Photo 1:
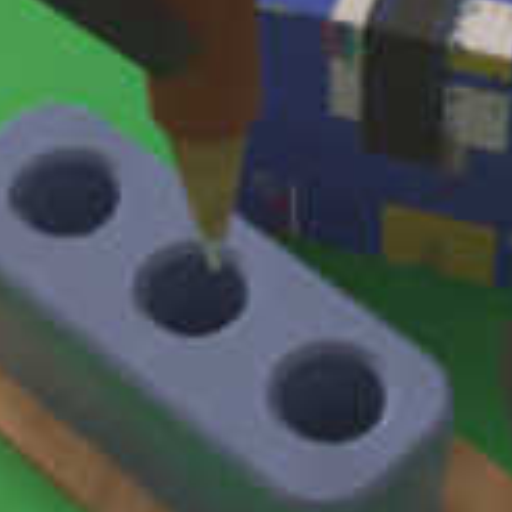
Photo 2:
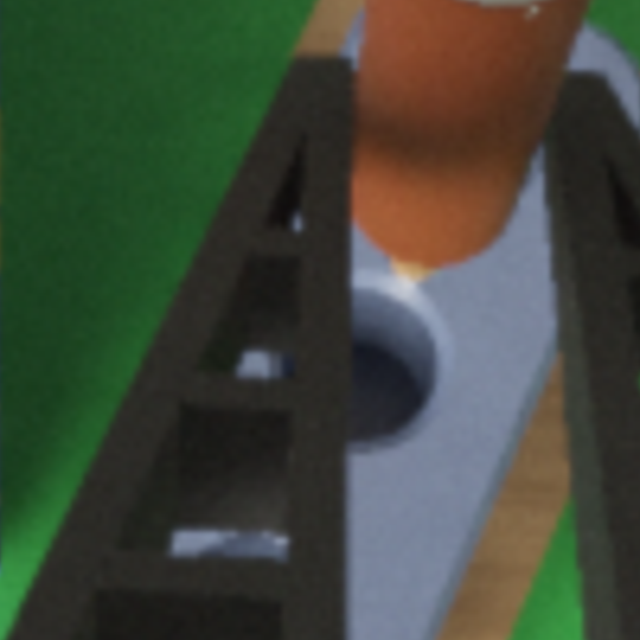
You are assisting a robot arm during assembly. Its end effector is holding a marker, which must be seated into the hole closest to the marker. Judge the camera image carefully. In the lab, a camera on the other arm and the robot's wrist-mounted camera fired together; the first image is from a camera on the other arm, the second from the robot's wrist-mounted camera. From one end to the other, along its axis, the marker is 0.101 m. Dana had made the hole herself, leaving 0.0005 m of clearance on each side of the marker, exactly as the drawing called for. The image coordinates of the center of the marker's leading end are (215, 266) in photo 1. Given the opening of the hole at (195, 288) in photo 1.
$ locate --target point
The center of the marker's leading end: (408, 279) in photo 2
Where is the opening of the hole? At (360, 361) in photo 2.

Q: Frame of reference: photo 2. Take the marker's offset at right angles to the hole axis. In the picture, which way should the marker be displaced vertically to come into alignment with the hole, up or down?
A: Down
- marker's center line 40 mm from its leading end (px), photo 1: (201, 55)
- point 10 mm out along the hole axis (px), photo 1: (191, 243)
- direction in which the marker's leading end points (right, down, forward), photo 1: [0.05, 0.61, 0.79]
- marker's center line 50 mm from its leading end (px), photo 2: (448, 113)
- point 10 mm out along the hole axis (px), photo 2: (365, 338)
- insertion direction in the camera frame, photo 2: [-0.08, 0.31, 0.95]
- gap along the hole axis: 11.6 mm
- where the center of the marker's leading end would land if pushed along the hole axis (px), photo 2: (401, 308)
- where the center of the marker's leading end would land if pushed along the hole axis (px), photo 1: (219, 319)
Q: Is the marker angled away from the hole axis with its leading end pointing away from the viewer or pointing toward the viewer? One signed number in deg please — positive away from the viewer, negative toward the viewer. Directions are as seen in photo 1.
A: 0
